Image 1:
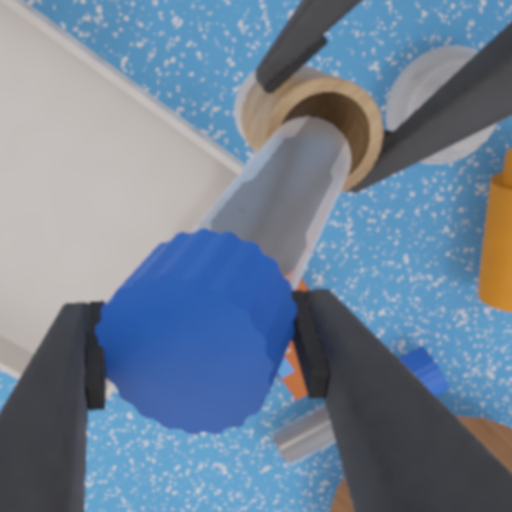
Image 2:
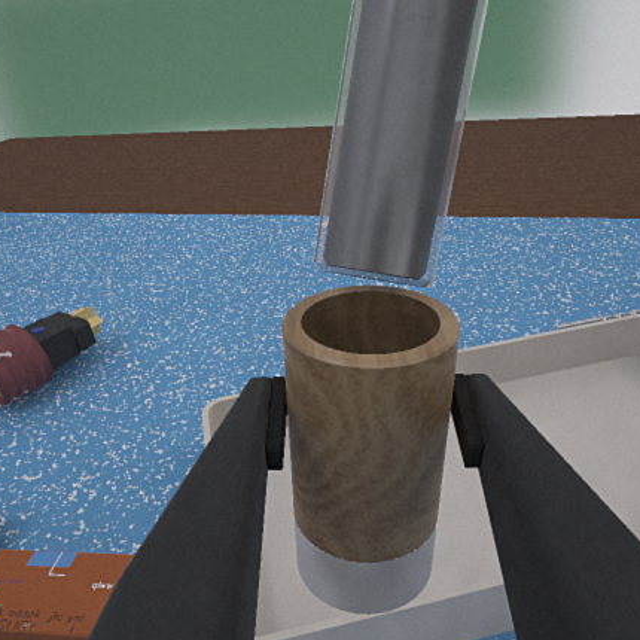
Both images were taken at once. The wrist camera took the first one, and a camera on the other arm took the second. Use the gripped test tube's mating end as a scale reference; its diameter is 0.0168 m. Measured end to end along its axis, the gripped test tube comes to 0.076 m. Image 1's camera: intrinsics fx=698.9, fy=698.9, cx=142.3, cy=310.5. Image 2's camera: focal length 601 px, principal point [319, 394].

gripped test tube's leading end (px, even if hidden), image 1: [307, 158]
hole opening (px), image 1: [323, 140]
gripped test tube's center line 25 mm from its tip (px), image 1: [280, 201]
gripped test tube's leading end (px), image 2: [371, 278]
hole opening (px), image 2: [370, 319]
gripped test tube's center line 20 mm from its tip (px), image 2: [398, 125]
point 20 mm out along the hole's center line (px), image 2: [374, 166]
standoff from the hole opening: 3.9 mm
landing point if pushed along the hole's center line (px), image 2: [370, 304]
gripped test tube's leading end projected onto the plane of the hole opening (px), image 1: [303, 154]
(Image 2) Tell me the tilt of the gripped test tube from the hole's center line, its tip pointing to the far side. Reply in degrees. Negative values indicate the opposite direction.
-22
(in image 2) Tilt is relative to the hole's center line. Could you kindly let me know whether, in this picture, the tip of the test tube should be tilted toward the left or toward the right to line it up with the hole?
The tip should be tilted toward the right.
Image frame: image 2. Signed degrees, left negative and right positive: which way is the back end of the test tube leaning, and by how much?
+8°
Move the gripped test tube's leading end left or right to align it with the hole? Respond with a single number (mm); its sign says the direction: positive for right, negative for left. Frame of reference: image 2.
0.0
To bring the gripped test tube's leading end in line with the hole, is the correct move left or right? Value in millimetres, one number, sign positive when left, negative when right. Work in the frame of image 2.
0.0
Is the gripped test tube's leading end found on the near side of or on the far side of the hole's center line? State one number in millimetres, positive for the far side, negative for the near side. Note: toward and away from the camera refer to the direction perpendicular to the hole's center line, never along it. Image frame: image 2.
4.8
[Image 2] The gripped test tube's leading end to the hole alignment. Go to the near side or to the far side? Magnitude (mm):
4.8 mm to the near side
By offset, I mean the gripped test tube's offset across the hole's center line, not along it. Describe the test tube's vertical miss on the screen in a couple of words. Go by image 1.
Too far down
